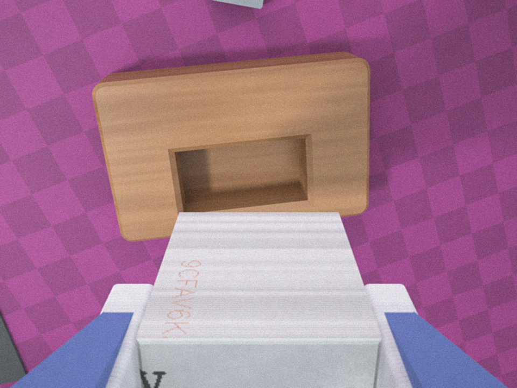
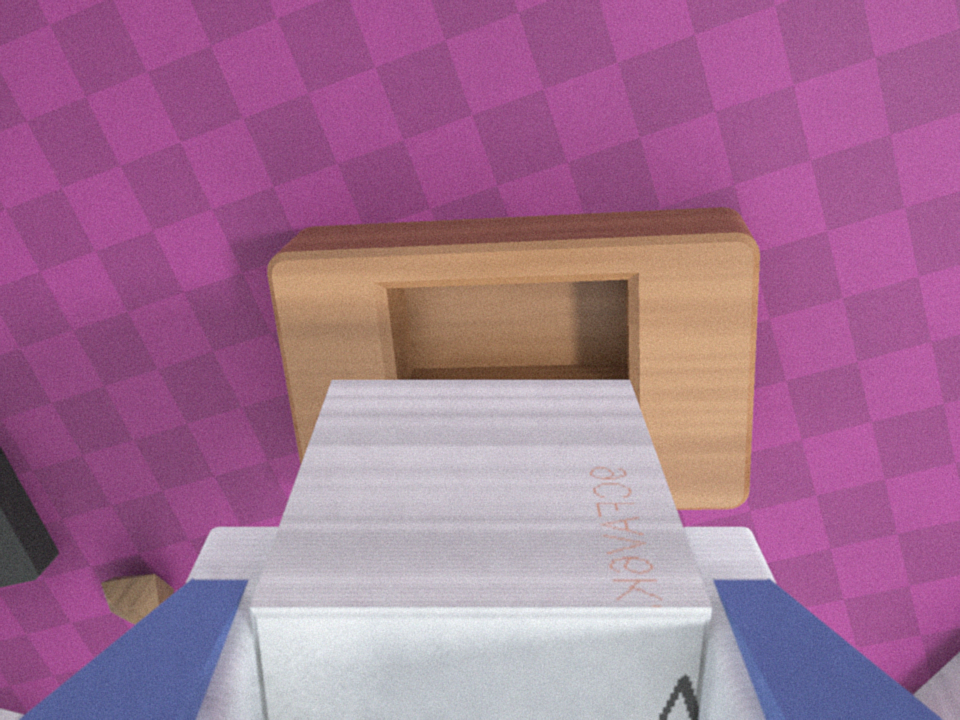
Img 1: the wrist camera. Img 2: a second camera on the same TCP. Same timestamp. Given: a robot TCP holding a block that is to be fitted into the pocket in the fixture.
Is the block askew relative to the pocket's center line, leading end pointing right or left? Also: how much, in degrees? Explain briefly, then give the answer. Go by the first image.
Leading end at x=258, y=244
50 mm back along its center line: x=258, y=370
If it were straight, that would be at x=287, y=367
The difference has a component of 28.5 px left
At about 5.18 px/mm, that's 28.5 / 5.18 = 5.5 mm
Its tail end leans asin(5.5 / 50) = 6° that way, so its leading end points right
Answer: Right, 6°

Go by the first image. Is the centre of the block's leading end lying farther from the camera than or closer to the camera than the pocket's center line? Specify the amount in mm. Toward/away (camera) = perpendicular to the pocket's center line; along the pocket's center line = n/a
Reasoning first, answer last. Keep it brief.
The first image: leading end at x=258, y=244, pocket at x=244, y=178
The second image: leading end at x=480, y=441, pocket at x=508, y=346
Let g be the gap along the axis, d the offset away from the first image's camera, and s the offset to the right in the first image
s ≈ -0.2 mm
In the first image it looks 19.3 mm out along the axis: 0.36 g + 0.93 d = 19.3
In the second image it looks 15.0 mm out along the axis: 0.39 g - 0.85 d + 0.35 s = 15.0
Solving: g = 45.5 mm, d = 3.1 mm
Answer: Farther, 3.1 mm

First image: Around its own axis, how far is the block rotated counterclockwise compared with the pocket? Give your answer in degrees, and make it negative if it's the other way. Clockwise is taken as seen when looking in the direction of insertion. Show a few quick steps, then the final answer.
Across its leading end, its midline runs from x=184, y=244 to x=333, y=244
Matched to the pocket, that would run from x=185, y=249 to x=333, y=239
So it's rolled about 4° clockwise
Answer: -4
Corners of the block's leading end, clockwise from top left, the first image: x=182, y=213, x=335, y=213, x=331, y=274, x=186, y=274
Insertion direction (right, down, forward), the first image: [-0.11, -0.38, 0.92]
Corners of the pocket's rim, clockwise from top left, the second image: x=384, y=291, x=628, y=282, x=630, y=399, x=398, y=404
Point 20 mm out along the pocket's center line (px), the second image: x=498, y=389
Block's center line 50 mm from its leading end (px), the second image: x=480, y=669
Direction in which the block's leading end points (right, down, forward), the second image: [0.00, -0.39, 0.92]
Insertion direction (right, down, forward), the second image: [0.11, -0.40, 0.91]
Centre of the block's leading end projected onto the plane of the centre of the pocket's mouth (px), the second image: x=506, y=331
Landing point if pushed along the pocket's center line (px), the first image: x=245, y=186
